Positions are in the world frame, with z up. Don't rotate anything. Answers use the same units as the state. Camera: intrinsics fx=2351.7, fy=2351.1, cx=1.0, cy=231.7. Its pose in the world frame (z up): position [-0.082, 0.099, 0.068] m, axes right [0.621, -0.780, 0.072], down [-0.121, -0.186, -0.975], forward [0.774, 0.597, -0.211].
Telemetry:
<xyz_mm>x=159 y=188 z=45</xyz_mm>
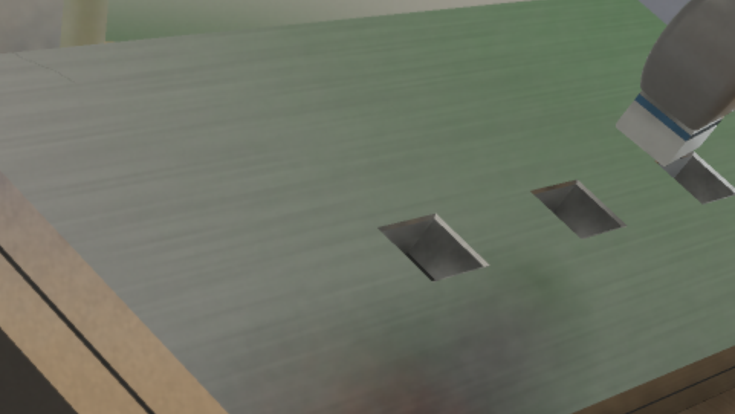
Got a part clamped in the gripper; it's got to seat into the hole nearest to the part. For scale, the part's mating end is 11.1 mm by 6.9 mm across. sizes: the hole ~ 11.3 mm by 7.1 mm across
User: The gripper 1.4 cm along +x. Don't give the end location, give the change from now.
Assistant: x=14 y=0 z=0
